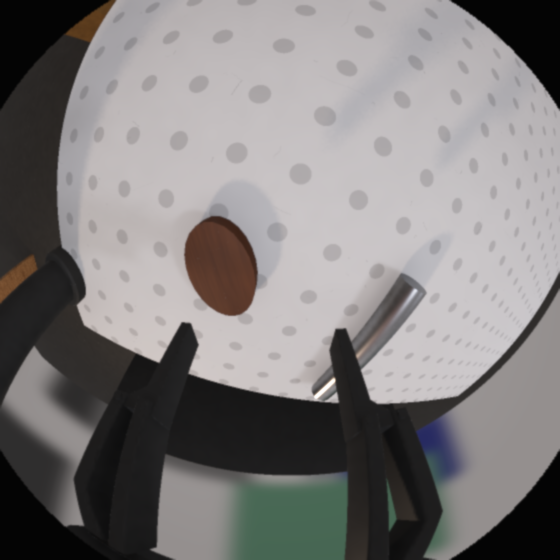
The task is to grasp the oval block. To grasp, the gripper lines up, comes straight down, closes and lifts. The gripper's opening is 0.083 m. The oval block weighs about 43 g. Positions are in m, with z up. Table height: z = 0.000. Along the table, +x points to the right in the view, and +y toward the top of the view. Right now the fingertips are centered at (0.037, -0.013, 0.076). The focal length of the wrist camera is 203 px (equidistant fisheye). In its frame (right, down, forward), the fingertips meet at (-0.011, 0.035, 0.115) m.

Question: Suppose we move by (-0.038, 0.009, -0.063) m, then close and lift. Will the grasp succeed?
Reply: Yes

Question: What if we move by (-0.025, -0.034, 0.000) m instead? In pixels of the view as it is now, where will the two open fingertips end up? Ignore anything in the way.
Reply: (178, 361) and (289, 371)

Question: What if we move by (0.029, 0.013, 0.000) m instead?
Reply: (237, 321) and (382, 322)
